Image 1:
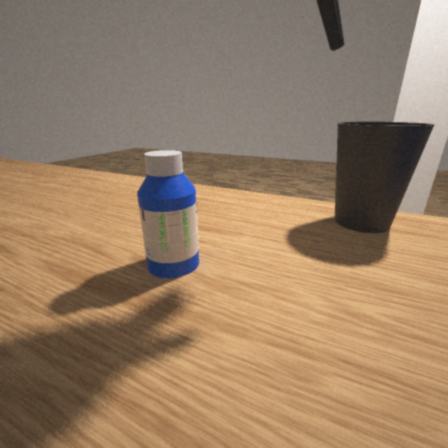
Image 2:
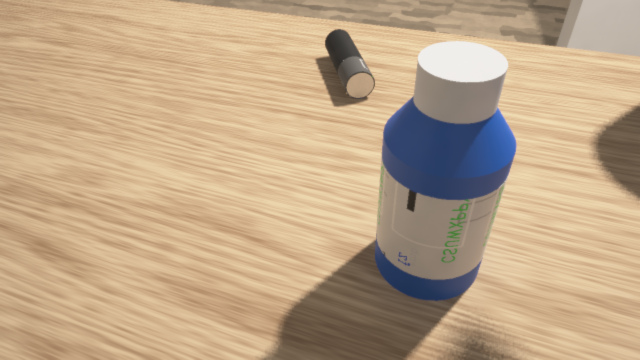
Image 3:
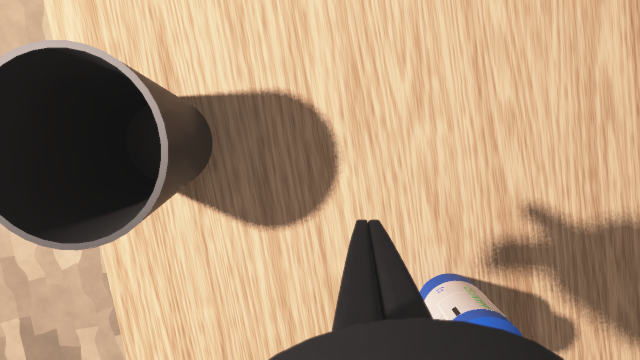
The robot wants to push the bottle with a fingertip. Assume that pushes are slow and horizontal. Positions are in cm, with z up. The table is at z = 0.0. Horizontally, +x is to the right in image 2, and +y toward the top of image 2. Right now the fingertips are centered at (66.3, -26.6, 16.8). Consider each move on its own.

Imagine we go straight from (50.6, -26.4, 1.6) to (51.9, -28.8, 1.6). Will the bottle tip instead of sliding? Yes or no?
No

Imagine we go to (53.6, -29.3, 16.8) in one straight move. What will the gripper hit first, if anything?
Nothing

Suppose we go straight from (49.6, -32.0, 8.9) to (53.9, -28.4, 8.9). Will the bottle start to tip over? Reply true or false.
true
